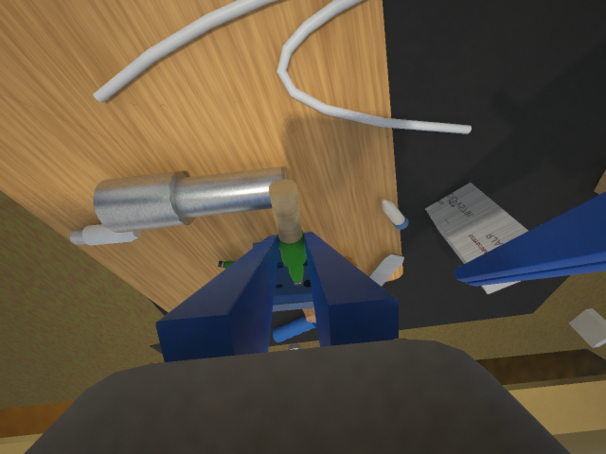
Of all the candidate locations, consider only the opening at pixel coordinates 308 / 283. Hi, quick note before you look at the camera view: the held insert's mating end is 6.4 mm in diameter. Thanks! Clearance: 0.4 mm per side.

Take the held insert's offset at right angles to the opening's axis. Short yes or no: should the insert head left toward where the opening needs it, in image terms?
No
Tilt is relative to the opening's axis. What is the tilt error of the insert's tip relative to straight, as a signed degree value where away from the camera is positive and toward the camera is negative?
+3°
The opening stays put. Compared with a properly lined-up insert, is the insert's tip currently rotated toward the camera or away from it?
The tip is rotated 3° away from the camera.
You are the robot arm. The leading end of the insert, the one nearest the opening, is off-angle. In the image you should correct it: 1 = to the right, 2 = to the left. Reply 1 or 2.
2
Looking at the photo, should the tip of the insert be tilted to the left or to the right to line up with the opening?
To the left.
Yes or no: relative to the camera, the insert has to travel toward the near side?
No
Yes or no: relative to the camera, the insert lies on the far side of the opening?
No
